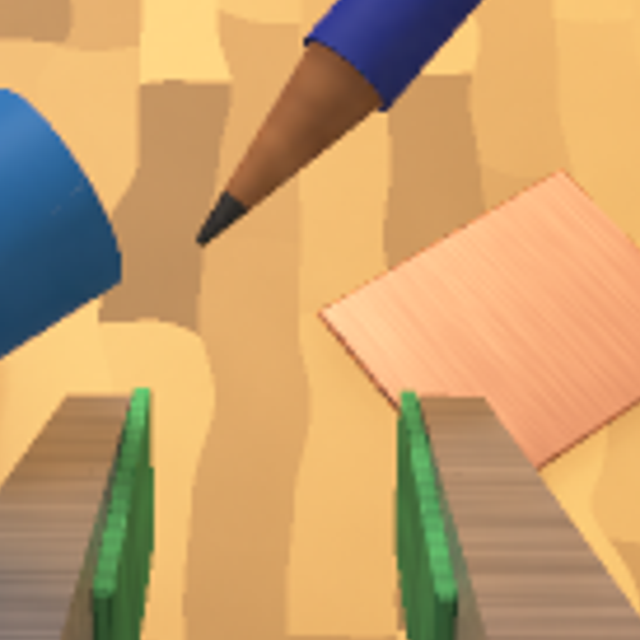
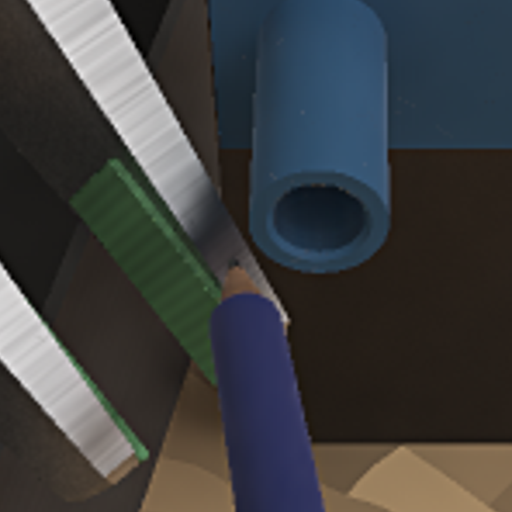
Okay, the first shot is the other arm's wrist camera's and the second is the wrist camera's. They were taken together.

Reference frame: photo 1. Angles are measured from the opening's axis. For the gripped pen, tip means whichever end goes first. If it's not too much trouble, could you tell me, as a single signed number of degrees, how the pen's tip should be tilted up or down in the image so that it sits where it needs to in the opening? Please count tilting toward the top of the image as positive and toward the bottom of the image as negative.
+16.8°

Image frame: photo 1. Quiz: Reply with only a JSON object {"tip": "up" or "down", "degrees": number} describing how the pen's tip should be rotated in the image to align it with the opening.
{"tip": "up", "degrees": 16.8}

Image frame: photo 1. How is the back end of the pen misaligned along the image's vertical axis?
Tilted up

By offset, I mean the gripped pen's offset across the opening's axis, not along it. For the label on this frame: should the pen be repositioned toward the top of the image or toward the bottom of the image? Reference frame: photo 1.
Top

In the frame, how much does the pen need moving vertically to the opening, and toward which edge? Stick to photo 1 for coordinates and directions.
9 mm, toward the top edge

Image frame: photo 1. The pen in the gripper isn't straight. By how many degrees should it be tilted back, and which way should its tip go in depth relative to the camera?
13.6°, tip toward the camera

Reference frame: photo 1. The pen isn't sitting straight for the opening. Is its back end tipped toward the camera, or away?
Toward

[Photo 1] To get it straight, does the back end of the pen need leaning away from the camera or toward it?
Away from the camera

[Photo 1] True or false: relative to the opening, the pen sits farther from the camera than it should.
False

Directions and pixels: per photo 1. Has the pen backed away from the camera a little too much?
No
